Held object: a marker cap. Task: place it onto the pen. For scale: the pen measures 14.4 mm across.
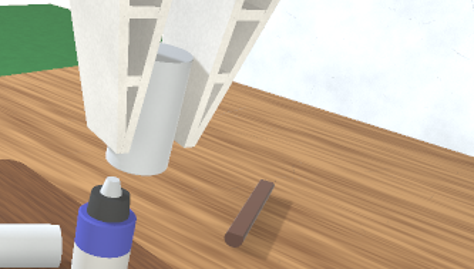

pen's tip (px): [113, 179]
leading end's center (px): [136, 161]
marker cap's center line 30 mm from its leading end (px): [157, 58]
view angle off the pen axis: 67°
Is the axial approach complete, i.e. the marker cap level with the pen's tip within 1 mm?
no
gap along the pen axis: 12 mm
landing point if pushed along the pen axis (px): [129, 198]
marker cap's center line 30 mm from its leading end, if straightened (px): [155, 56]
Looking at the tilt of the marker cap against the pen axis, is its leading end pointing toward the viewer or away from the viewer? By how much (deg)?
away, 3°
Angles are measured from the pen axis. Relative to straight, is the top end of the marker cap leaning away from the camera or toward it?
It leans 3 degrees toward the camera.
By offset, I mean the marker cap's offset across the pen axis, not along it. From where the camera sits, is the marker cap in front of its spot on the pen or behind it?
in front
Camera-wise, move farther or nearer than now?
Farther
